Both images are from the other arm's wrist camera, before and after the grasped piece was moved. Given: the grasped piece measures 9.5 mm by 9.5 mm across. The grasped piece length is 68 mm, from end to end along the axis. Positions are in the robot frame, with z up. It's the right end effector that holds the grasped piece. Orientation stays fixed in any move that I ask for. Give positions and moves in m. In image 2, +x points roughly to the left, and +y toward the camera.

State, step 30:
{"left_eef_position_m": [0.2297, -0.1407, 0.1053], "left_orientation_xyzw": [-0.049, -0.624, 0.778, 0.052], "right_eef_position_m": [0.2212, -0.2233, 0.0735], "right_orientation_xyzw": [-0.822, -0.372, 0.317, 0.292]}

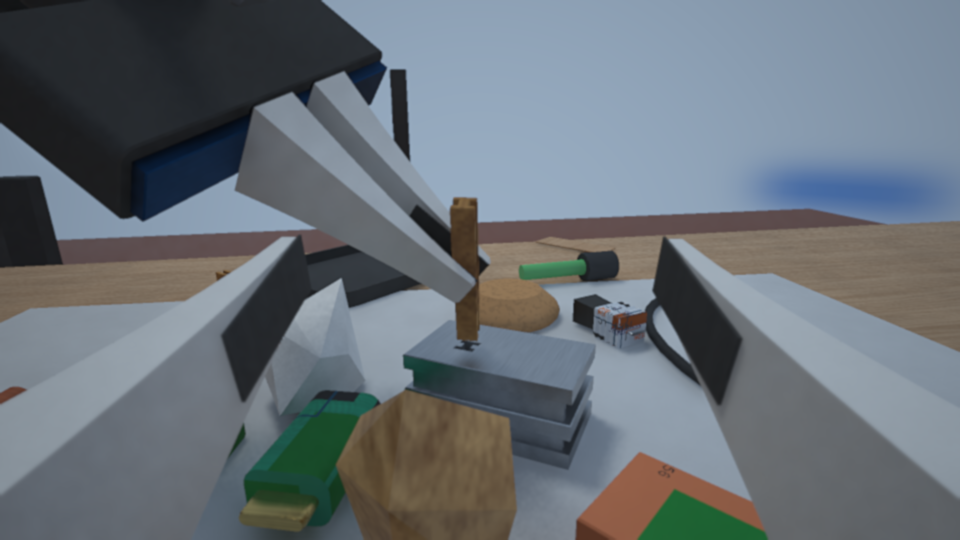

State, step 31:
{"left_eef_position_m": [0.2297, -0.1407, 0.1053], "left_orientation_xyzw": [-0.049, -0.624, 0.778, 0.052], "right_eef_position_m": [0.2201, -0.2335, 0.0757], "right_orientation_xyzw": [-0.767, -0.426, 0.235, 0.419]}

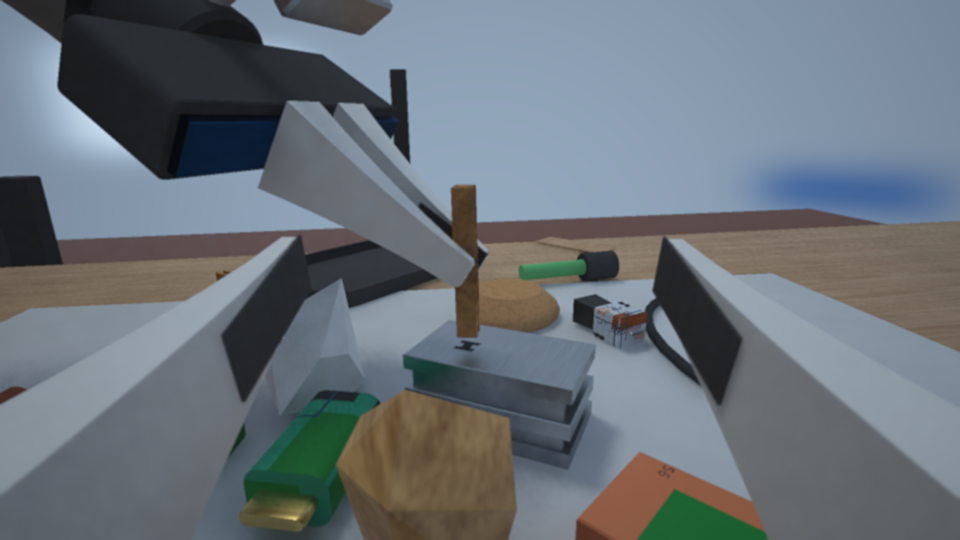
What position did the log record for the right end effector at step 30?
[0.2212, -0.2233, 0.0735]
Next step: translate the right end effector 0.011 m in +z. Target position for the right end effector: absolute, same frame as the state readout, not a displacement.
[0.2201, -0.2335, 0.0867]
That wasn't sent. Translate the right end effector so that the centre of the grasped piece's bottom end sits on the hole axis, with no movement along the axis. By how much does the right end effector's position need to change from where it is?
[0.0005, -0.0032, 0.0000]
